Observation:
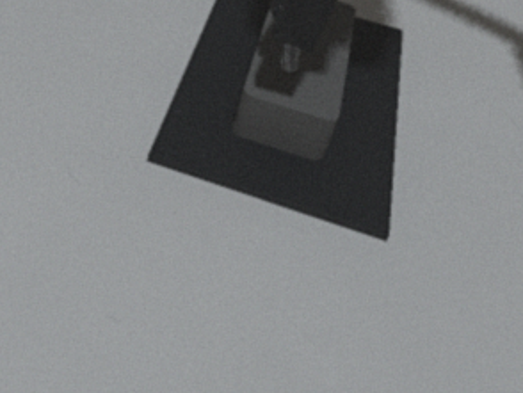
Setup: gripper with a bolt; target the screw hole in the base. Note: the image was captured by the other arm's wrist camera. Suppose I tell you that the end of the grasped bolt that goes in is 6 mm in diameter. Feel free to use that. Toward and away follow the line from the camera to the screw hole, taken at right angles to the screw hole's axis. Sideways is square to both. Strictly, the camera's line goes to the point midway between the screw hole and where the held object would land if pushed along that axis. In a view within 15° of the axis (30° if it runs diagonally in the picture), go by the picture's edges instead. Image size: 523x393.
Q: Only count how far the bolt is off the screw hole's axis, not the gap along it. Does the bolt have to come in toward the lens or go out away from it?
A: out
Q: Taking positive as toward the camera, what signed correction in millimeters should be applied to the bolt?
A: -3 mm
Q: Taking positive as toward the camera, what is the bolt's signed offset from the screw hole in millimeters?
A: +3 mm
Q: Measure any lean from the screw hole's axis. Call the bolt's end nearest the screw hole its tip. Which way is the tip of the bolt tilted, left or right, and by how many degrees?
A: Right, 7 degrees
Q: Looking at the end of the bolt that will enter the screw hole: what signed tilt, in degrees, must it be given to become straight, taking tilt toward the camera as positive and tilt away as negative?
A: 15°
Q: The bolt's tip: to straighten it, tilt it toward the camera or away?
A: Toward, by 15°.
